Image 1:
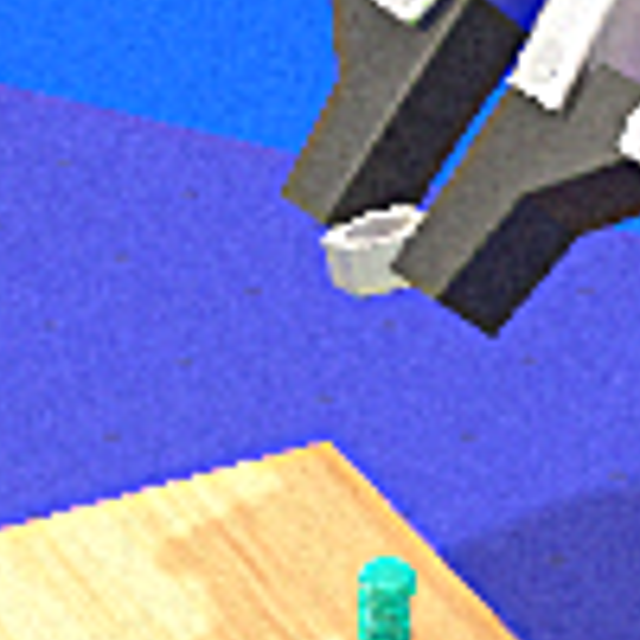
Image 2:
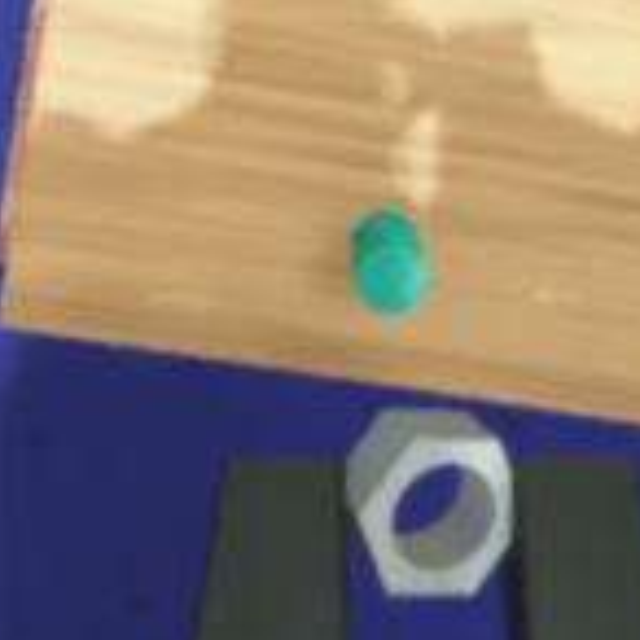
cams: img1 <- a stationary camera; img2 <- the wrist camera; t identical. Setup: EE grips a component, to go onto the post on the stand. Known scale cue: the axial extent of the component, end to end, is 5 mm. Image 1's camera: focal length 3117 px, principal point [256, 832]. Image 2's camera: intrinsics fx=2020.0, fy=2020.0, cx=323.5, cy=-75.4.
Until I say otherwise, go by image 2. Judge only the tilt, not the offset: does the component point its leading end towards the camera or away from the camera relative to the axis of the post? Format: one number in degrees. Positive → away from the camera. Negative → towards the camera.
1

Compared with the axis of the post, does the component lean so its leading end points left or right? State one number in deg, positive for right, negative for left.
-18

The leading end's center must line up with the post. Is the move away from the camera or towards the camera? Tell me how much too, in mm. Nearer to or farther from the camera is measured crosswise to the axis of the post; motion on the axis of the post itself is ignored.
3 mm away

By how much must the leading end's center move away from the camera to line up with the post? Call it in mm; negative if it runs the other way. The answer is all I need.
3
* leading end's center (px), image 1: [389, 277]
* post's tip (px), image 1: [387, 571]
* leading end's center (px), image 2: [411, 482]
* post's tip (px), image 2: [391, 283]
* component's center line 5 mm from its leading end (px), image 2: [443, 516]
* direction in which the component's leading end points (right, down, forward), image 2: [-0.34, -0.15, 0.93]
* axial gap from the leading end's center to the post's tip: 37 mm
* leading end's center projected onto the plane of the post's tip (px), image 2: [373, 255]
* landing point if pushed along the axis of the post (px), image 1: [378, 586]

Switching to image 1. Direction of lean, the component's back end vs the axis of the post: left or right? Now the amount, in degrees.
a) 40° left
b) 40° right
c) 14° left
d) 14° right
c

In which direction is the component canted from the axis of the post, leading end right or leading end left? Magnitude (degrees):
14° right

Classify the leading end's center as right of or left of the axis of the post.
left

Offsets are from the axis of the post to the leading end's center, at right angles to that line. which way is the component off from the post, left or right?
left
